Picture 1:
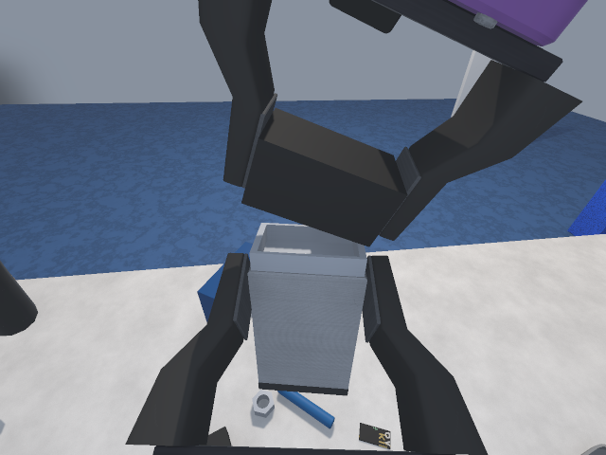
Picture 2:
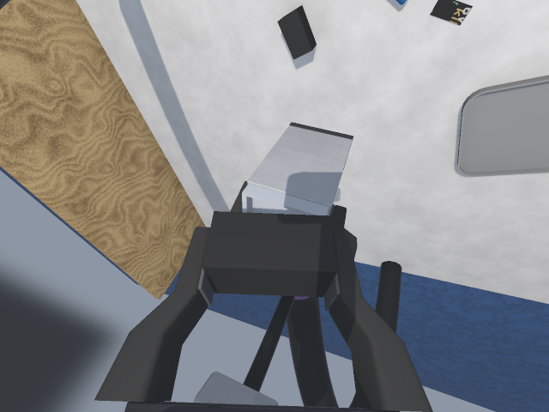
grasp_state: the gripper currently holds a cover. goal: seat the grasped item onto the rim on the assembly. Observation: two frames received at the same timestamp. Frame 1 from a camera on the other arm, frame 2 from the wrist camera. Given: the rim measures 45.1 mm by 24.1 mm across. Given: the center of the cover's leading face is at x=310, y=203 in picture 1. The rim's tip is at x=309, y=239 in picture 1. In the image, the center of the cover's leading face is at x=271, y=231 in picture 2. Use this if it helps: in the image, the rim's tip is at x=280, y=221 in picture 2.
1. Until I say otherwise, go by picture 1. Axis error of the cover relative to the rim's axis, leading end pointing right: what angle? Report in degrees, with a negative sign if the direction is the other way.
-19
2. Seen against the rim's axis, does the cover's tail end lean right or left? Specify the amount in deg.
right, 19°
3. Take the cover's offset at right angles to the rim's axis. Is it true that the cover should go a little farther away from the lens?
No
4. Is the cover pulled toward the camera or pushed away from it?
pushed
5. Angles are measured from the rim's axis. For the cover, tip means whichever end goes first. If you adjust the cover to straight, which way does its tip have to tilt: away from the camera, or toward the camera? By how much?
Toward the camera, 11 degrees
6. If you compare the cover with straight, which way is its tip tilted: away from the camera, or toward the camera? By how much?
Away from the camera, 11 degrees
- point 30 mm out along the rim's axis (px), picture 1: x=311, y=169
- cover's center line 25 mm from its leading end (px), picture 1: x=335, y=150
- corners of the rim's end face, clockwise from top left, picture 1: x=261, y=222, x=360, y=227, x=367, y=259, x=249, y=252
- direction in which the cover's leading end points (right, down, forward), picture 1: [-0.34, 0.70, 0.62]
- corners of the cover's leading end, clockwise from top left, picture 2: x=213, y=210, x=330, y=215, x=318, y=247, x=222, y=243
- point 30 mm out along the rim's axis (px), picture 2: x=258, y=265
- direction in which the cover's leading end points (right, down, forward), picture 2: [0.03, -0.80, 0.60]
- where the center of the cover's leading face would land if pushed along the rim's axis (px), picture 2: x=280, y=212
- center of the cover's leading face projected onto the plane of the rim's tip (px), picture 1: x=309, y=231
